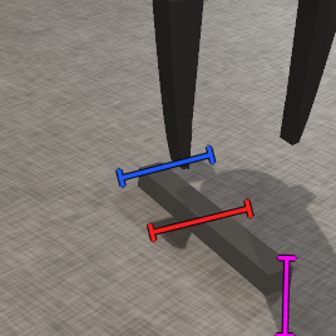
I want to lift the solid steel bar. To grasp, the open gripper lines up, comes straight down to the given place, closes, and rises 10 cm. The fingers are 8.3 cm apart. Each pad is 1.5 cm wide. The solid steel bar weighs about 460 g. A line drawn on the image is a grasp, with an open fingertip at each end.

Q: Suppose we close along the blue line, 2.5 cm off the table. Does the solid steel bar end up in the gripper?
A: No.
